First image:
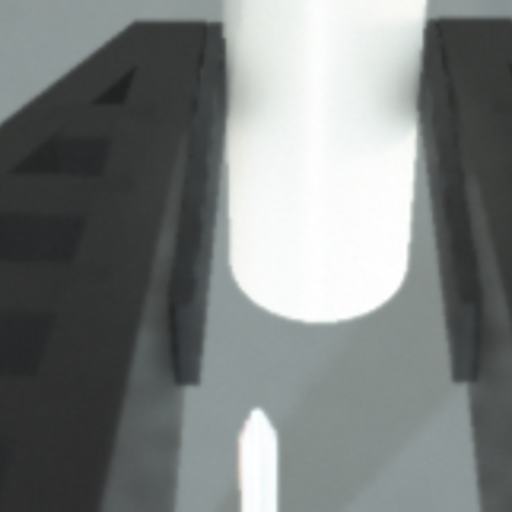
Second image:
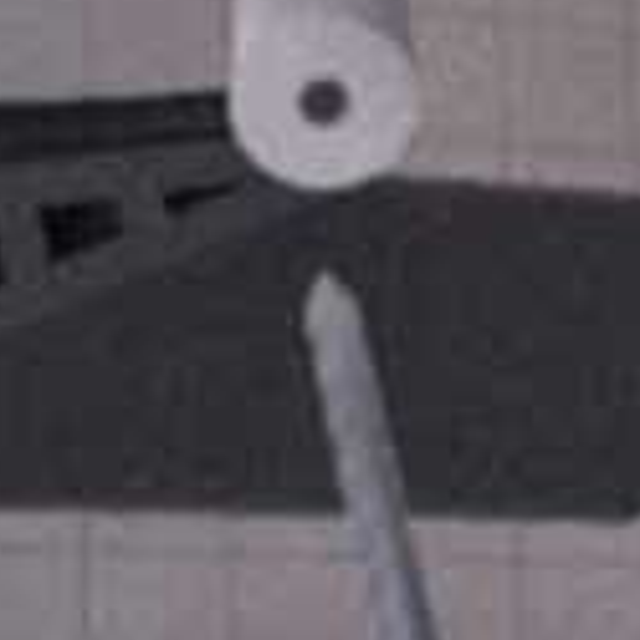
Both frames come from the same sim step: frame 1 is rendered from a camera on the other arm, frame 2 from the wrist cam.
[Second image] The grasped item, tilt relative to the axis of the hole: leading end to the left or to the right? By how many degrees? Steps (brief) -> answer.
Leading end at (323, 277)
20 mm back along its center line: (371, 487)
If it were straight, that would be at (326, 491)
The difference has a component of 44.6 px to the right
At about 24.02 px/mm, that's 44.6 / 24.02 = 1.9 mm
Its back end leans asin(1.9 / 20) = 5° that way, so its leading end points to the left
So: Left, 5°
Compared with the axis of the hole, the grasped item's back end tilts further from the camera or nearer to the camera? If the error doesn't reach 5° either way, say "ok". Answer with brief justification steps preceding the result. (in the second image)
If it were straight, the grasped item would be seen about 27° from end-on
It's seen about 27° from end-on
Its back end leans 27 - 27 = 0°
So: ok
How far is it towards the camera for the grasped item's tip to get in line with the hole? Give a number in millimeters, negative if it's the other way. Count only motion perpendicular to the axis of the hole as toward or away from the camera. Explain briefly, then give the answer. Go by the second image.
The second image: leading end at (323, 277), hole at (324, 102)
The first image: leading end at (257, 408), hole at (318, 256)
Let g be the gap along the axis, d the offset away from the second image's camera, and s the offset to the right in the second image
s ≈ -0.1 mm
In the second image it looks 8.6 mm out along the axis: 0.38 g + 0.92 d = 8.6
In the first image it looks 10.0 mm out along the axis: 0.69 g + 0.11 d - 0.71 s = 10.0
Solving: g = 13.8 mm, d = 3.6 mm
So: 3.6
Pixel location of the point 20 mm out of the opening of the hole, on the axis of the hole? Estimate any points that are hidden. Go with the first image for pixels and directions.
(313, 457)
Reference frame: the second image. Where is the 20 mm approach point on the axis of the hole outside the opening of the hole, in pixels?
(326, 267)
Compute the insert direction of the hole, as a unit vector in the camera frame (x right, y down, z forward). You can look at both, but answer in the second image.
[-0.08, -0.49, 0.87]
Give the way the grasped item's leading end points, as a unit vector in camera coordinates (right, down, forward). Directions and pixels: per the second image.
[-0.17, -0.49, 0.86]
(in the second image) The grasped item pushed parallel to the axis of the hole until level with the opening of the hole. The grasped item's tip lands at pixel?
(322, 165)
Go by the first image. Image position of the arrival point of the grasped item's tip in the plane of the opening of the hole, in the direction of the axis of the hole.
(254, 263)
